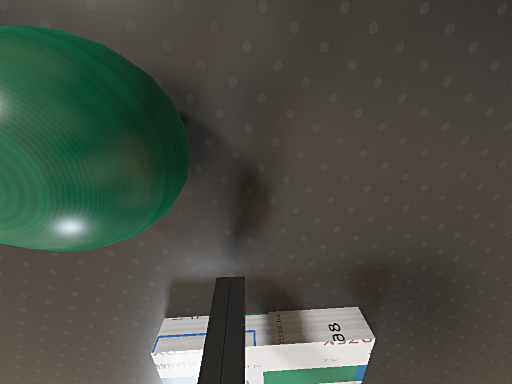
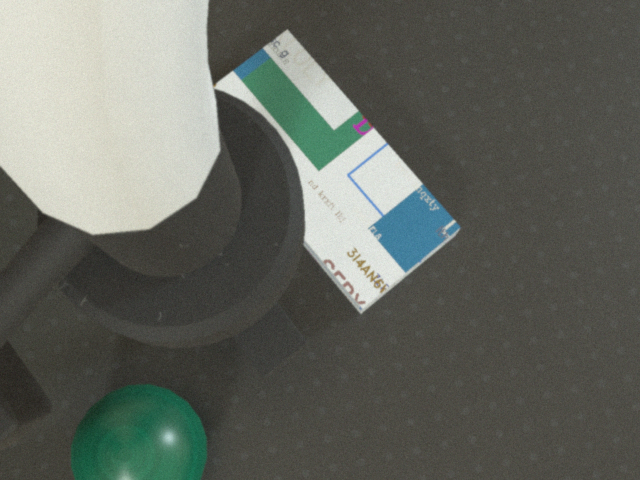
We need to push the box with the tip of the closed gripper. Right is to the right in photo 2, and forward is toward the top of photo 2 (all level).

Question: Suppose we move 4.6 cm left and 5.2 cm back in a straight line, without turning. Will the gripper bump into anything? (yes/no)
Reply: yes
